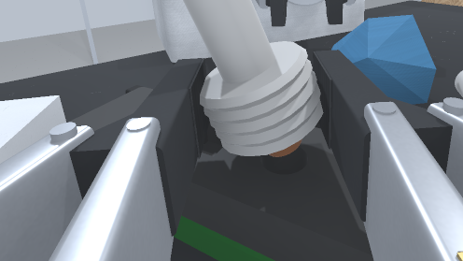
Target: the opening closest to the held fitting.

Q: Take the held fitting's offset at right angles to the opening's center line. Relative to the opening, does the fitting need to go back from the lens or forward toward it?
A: Forward toward the lens, 4 mm.
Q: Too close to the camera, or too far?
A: Too far.
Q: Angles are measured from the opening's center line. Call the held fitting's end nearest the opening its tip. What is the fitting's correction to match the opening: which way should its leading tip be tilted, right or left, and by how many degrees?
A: Left, 19 degrees
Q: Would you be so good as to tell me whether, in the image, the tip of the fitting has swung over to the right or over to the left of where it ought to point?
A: It has swung 19° over to the right.
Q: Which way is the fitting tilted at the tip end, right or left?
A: Right
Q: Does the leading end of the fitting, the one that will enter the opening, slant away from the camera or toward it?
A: away
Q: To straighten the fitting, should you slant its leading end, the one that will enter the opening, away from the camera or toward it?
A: toward
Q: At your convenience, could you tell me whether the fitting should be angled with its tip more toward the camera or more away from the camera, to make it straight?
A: Toward
